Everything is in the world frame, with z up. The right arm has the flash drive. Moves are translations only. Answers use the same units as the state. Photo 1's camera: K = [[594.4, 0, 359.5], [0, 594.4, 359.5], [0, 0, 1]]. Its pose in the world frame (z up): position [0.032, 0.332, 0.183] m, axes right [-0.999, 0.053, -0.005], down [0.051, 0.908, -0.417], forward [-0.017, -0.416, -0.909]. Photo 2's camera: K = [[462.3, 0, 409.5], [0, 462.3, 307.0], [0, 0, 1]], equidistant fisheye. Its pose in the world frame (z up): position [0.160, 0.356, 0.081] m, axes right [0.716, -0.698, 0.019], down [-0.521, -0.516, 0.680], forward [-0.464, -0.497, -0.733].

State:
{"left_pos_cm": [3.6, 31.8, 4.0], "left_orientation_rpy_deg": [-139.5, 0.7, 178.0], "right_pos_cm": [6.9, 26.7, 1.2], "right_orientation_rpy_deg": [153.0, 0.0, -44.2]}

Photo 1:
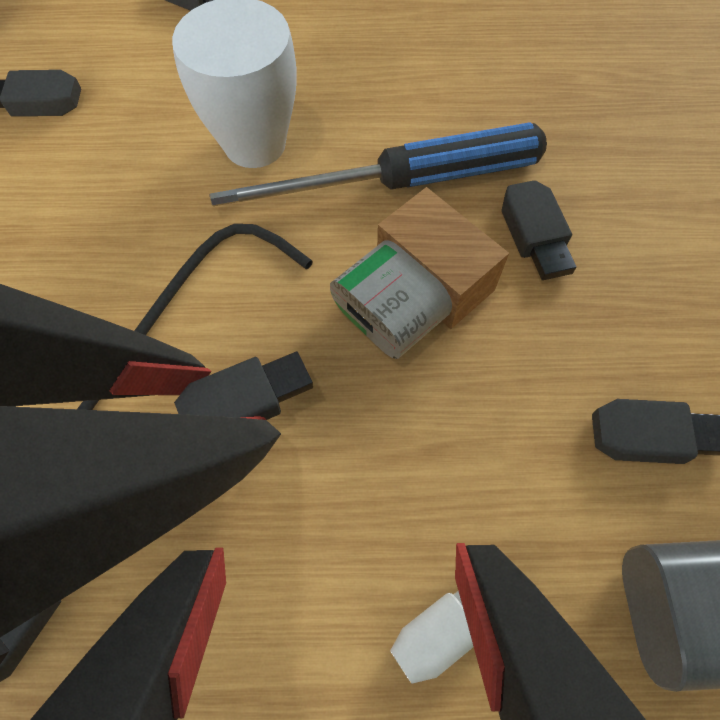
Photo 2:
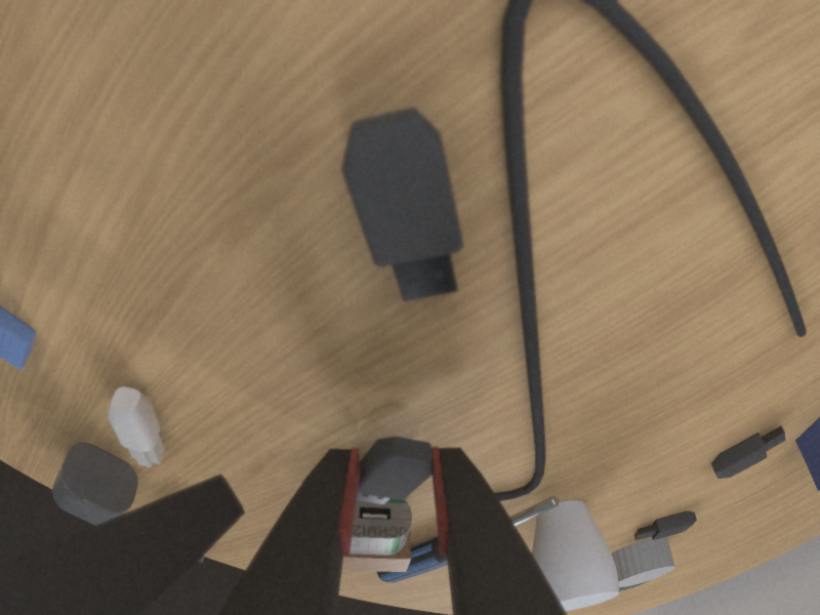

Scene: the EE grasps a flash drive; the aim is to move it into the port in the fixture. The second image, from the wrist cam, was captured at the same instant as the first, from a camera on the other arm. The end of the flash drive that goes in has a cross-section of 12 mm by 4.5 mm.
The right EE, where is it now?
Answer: [6.9, 26.7, 1.2]

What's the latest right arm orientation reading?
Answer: [153.0, 0.0, -44.2]

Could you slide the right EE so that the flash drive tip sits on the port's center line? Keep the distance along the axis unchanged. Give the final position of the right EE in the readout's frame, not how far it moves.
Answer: [7.1, 26.4, 0.8]
